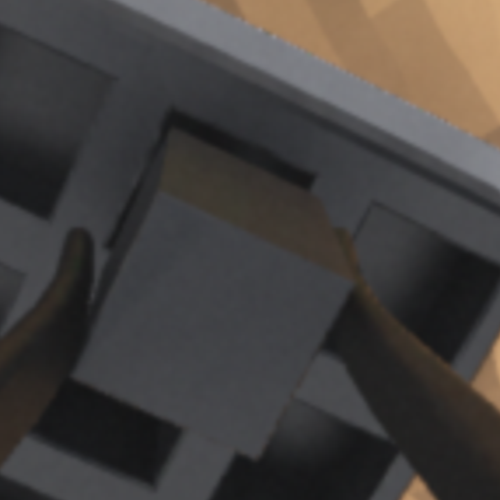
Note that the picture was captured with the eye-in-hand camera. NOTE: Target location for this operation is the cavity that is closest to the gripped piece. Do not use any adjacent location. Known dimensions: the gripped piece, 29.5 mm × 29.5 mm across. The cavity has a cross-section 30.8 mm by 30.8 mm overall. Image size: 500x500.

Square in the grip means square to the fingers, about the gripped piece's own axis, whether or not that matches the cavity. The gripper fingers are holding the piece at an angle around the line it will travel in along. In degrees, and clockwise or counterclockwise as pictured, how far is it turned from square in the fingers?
26 degrees, clockwise
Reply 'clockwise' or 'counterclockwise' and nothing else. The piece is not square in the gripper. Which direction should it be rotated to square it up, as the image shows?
counterclockwise
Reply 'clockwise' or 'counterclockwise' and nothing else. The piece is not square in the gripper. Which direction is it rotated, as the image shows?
clockwise
